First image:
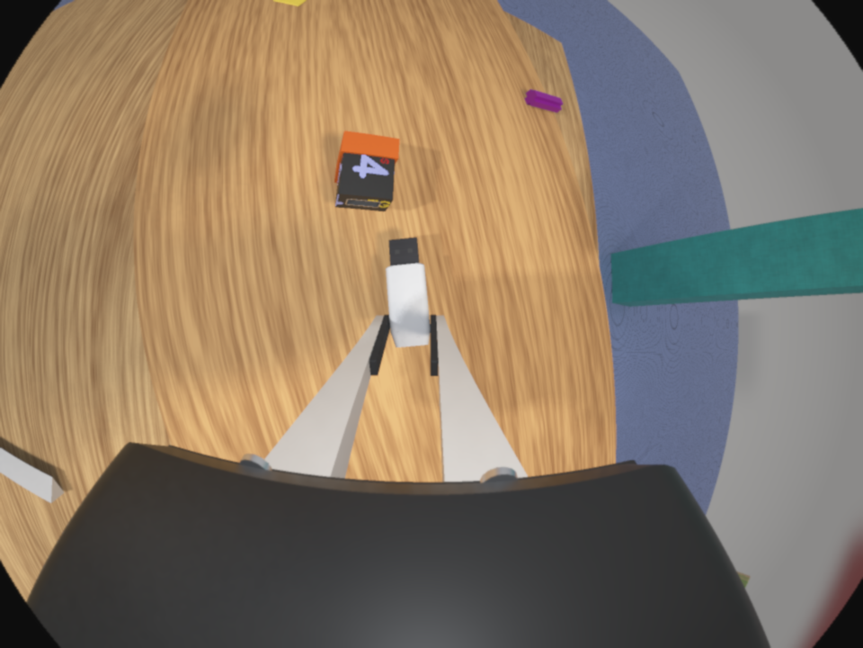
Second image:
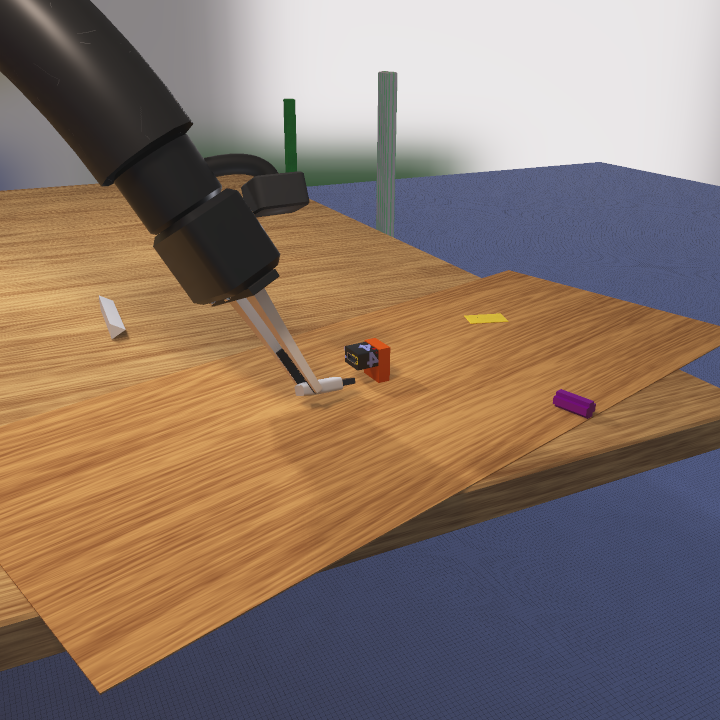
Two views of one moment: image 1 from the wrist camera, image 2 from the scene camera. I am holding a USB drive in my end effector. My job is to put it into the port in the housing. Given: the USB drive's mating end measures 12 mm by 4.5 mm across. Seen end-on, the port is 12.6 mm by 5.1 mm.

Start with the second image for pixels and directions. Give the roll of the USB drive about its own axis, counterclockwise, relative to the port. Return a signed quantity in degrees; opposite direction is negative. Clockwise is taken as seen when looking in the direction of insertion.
22

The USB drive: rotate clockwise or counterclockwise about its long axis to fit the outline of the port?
clockwise

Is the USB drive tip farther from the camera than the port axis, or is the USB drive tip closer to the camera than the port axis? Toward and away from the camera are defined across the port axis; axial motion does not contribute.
closer

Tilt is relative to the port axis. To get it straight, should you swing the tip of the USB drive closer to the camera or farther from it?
closer

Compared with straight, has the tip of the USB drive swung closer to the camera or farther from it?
farther

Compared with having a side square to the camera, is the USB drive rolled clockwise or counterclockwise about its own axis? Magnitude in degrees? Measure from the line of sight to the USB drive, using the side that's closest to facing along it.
Unclear from this view: somewhere between 30° clockwise and 0°. I'd look again from closer, or from another side.
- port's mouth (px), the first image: (363, 203)
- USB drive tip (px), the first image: (403, 239)
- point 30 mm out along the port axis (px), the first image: (359, 278)
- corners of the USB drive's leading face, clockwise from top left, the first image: (388, 239), (417, 236), (417, 240), (389, 243)
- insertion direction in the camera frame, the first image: [0.00, -1.00, 0.02]
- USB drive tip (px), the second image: (351, 380)
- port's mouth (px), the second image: (351, 358)
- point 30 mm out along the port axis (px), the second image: (316, 365)
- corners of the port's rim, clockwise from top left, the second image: (347, 352), (355, 357), (355, 364), (347, 358)
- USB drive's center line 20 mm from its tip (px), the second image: (328, 385)
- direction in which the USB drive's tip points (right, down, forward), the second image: [0.83, -0.15, 0.55]
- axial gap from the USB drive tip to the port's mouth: 1.10 cm
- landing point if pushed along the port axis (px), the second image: (363, 377)
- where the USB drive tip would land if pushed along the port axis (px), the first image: (403, 215)

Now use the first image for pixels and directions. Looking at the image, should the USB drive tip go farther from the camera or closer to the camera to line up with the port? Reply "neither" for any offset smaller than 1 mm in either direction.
closer

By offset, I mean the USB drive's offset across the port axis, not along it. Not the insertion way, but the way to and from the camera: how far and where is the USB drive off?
12.8 mm too far from the camera
